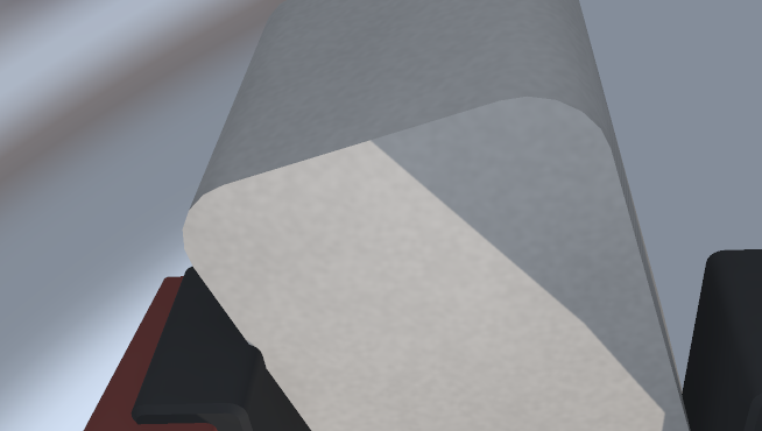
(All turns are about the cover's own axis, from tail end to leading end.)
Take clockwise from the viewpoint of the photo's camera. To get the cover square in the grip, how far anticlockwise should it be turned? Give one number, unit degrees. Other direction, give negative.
-17

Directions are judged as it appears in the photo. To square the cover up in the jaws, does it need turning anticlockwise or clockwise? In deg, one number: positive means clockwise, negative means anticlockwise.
+17

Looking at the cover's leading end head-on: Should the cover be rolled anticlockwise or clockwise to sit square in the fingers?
Anticlockwise
